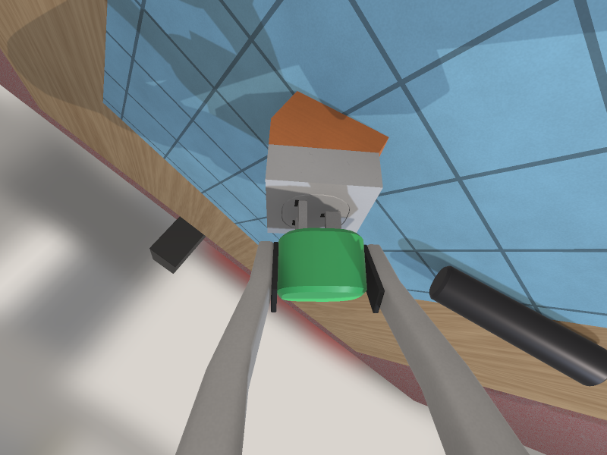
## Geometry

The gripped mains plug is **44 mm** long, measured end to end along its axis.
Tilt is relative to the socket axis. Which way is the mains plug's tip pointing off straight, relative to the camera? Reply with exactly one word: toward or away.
toward
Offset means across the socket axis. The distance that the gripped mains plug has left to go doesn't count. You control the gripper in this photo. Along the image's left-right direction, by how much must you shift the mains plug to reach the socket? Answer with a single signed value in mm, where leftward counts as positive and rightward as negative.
+2 mm
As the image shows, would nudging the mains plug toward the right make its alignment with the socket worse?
Yes
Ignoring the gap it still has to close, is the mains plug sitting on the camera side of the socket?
Yes
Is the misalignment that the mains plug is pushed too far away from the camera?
No
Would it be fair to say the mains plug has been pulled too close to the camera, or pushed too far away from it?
pulled
